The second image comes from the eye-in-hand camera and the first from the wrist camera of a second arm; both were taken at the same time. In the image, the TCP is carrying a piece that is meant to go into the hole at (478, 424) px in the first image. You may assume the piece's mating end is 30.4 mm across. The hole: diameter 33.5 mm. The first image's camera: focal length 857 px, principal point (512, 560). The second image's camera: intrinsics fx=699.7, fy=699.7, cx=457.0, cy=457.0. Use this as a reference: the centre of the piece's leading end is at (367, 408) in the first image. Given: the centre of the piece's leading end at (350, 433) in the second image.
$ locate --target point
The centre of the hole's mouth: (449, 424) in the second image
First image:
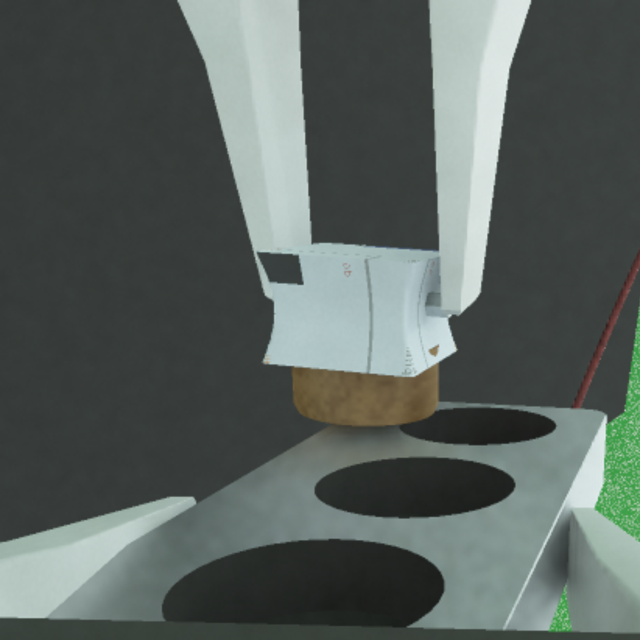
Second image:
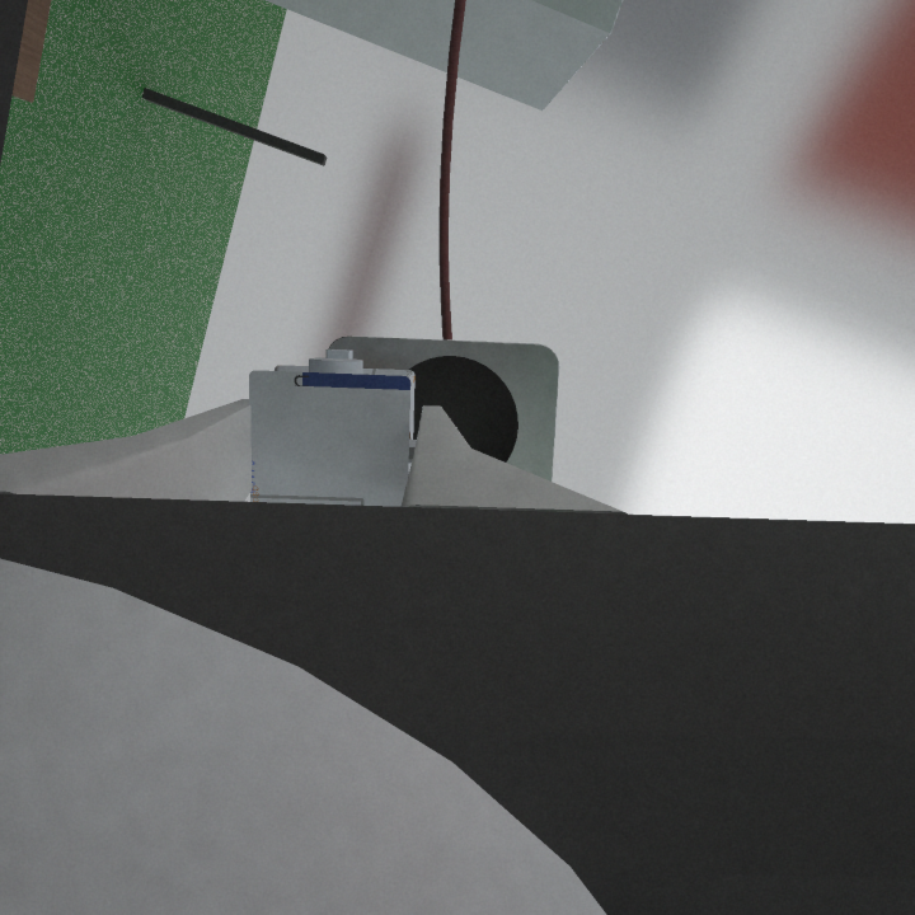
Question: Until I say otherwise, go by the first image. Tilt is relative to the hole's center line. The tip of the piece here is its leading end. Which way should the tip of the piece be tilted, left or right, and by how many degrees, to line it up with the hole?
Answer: Right, 2 degrees
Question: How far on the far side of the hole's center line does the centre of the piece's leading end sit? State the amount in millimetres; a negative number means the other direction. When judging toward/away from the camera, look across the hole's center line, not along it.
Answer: 4.8
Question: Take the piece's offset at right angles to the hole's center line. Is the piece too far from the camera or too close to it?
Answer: Too far from the camera, by 4.8 mm.
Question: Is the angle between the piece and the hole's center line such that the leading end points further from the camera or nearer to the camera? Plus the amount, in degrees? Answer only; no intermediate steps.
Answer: Further, 1°
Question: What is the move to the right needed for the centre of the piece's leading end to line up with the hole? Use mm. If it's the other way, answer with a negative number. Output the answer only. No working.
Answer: 23.5
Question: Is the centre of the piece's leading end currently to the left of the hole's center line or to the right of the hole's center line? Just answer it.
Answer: Left
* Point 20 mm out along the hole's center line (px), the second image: (446, 436)
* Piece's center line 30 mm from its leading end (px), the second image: (330, 454)
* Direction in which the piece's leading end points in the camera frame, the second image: [-0.02, -0.18, 0.98]
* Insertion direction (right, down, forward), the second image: [0.02, -0.17, 0.99]
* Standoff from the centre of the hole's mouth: 2.8 mm
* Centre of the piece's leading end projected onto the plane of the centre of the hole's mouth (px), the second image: (352, 431)
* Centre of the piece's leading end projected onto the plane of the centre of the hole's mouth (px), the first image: (367, 421)
